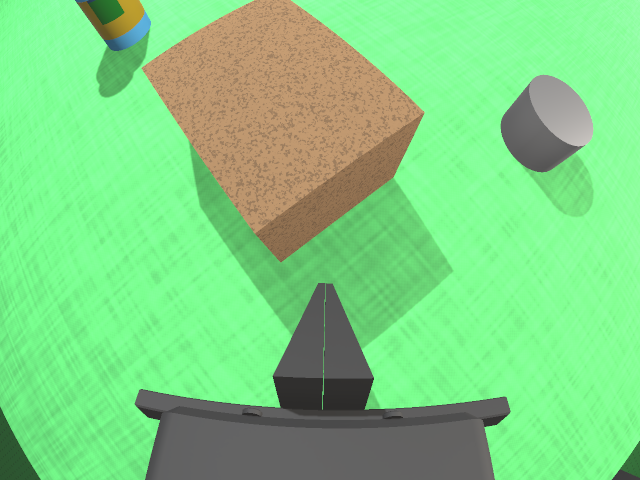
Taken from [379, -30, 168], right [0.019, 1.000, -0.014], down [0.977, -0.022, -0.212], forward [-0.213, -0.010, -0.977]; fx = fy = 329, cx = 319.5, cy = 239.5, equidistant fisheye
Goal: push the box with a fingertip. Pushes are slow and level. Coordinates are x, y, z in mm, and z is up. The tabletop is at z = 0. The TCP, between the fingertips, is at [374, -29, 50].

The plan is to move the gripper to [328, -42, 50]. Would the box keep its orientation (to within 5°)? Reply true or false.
true

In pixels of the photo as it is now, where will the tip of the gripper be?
[290, 176]

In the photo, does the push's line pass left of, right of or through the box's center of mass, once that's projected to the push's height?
Through it

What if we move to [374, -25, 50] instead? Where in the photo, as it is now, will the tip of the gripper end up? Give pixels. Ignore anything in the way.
[337, 296]

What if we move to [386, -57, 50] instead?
[249, 328]

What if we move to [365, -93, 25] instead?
[188, 279]

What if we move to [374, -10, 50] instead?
[378, 295]

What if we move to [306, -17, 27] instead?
[348, 151]

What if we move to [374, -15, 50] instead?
[365, 295]

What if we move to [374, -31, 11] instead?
[322, 300]

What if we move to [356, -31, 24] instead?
[320, 257]
